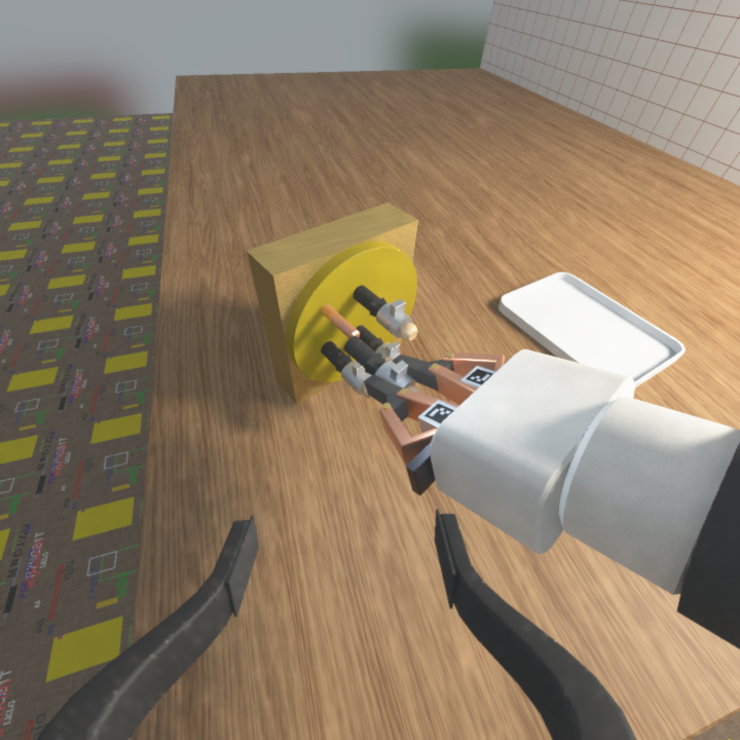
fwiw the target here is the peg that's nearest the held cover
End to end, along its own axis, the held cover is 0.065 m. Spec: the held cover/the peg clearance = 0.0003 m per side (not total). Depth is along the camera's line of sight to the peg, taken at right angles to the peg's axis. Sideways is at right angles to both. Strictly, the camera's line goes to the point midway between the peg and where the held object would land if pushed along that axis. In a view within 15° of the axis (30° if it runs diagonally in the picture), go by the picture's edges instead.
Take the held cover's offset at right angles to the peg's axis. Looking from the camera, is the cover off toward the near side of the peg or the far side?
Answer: Near side
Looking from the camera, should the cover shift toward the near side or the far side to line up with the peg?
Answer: Far side
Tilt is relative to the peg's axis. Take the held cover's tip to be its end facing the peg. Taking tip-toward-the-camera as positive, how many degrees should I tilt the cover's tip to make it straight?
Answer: -6 degrees
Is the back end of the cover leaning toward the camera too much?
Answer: No
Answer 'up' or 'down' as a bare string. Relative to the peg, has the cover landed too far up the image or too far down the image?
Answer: down
